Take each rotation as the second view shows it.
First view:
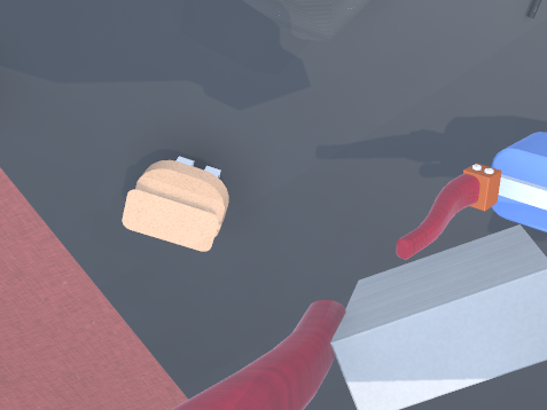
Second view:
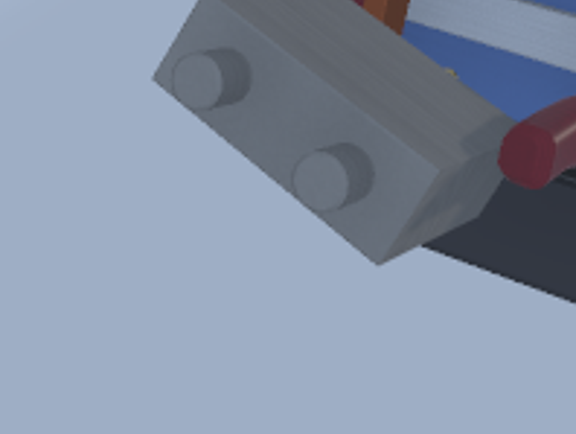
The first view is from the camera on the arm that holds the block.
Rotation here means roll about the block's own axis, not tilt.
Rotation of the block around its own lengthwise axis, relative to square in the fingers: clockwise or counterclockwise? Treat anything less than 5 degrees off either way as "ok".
Clockwise
